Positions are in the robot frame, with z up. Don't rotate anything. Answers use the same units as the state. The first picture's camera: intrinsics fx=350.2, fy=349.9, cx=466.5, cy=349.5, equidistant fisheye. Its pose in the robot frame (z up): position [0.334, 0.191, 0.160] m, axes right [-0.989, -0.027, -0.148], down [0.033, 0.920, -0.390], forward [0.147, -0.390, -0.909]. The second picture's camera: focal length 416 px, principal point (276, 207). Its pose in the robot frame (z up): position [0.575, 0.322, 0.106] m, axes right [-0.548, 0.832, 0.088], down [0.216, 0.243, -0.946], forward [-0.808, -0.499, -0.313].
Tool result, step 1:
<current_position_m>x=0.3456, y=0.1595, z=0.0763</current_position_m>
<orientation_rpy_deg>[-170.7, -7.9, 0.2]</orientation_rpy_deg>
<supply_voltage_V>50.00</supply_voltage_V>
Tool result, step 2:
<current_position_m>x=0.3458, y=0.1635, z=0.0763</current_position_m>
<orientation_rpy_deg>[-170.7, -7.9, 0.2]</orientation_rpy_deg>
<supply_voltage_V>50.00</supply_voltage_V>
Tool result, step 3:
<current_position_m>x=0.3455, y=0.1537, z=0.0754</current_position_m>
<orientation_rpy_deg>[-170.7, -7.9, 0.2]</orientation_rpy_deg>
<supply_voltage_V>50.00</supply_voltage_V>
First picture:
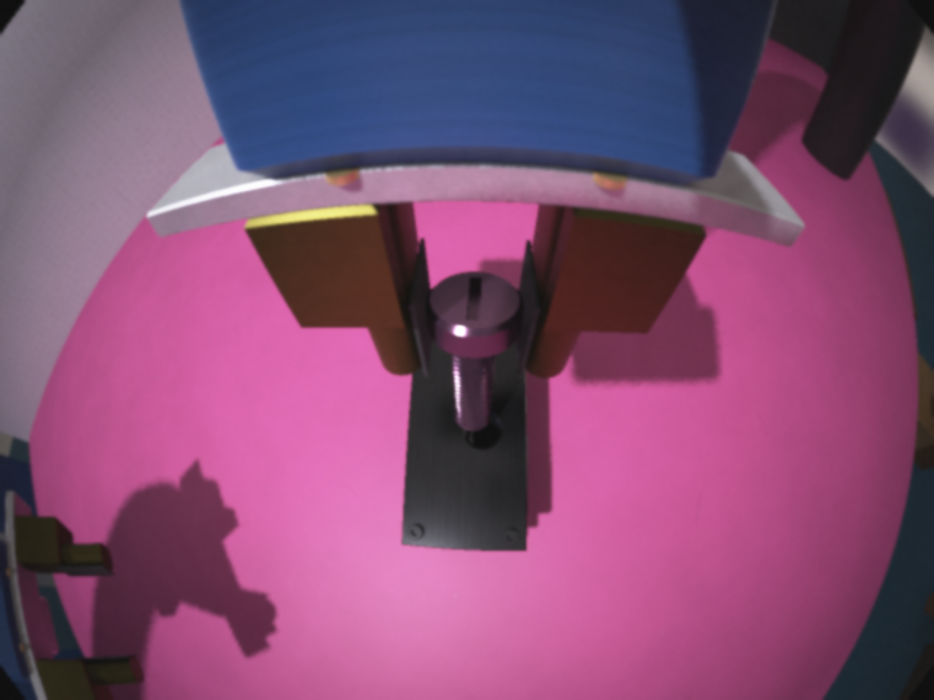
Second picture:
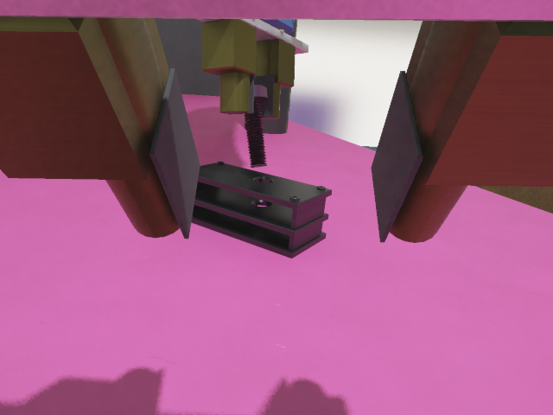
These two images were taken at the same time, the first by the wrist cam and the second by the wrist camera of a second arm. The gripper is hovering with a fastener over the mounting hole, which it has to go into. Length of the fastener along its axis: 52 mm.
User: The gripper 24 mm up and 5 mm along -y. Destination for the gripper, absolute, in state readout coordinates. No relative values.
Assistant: x=0.3455, y=0.1487, z=0.0994
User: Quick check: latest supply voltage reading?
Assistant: 50.00 V
